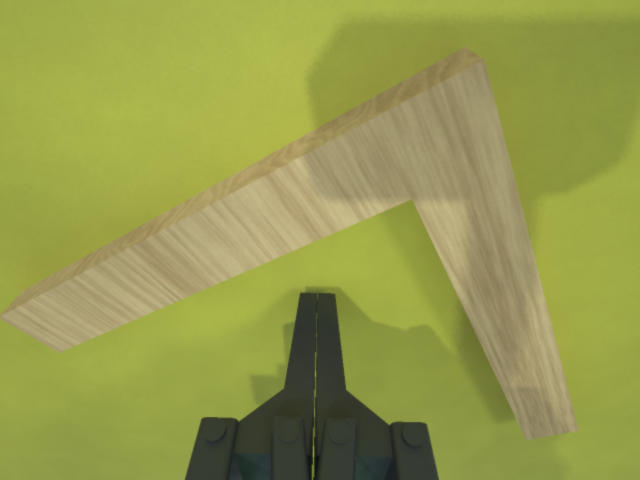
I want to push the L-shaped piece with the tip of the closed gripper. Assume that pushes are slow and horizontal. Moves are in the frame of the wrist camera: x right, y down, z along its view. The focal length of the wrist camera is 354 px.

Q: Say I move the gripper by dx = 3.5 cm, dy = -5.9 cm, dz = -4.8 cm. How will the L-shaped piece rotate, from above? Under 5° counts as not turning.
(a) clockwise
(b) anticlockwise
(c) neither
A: a
